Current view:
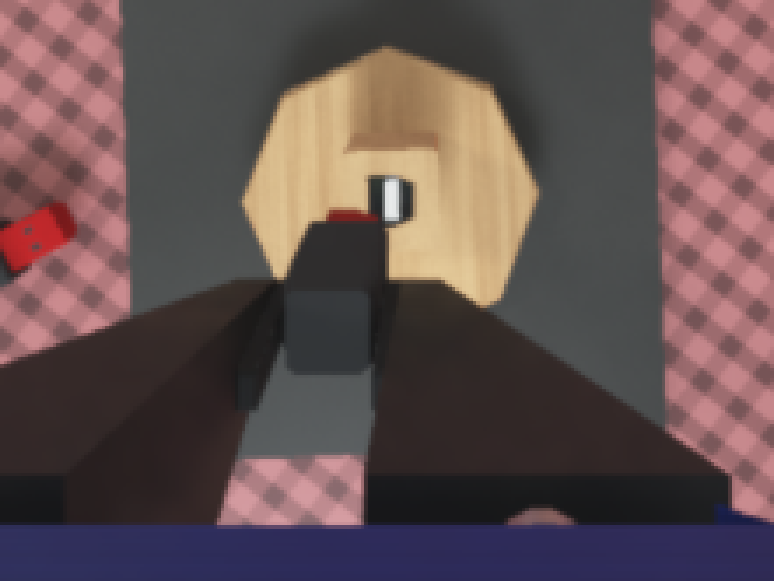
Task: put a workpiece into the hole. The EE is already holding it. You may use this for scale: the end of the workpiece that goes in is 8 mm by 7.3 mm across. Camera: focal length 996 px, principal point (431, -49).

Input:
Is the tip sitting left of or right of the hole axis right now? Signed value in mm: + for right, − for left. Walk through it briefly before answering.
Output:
Tip at (353, 235), hole at (391, 200)
Gap along the axis ≈ 19.2 mm
Pushed straight in, it lands at (362, 202)
Its miss has a component of 28.7 px left
Scale that way ≈ 5.89 px/mm
Offset = 28.7 / 5.89 = 4.9 mm
=> -4.9
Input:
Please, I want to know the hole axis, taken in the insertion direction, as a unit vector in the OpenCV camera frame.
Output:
[0.00, 0.00, 1.00]
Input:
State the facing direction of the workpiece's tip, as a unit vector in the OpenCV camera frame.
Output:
[0.00, 0.00, 1.00]
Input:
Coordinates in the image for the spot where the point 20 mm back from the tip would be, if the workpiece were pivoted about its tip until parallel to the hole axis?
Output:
(341, 278)
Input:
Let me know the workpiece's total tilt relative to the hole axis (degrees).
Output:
0
